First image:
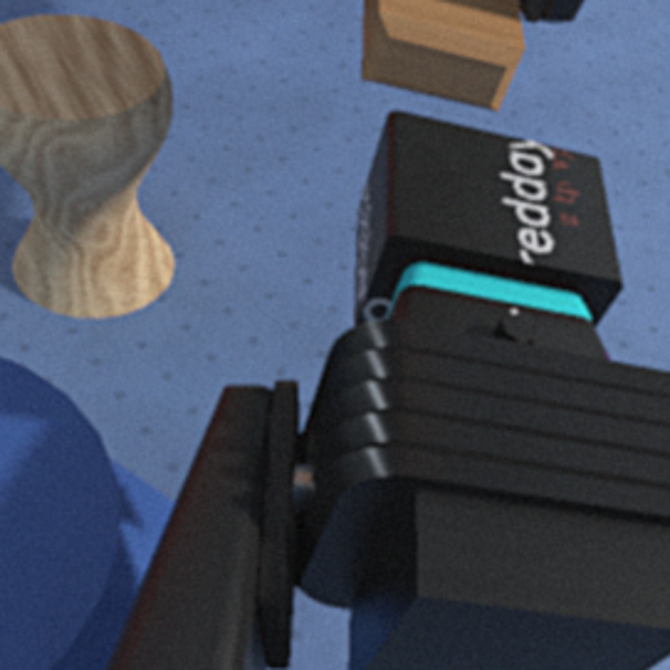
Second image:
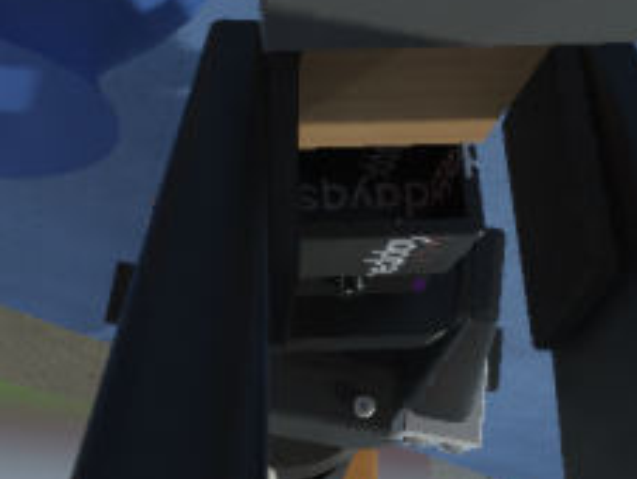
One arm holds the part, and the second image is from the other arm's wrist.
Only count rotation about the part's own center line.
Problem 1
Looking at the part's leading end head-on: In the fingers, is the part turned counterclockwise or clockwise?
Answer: Counterclockwise
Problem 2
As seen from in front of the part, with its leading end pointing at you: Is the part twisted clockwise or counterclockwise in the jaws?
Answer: Counterclockwise
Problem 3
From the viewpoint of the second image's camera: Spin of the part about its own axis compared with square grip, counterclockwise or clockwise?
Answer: Counterclockwise
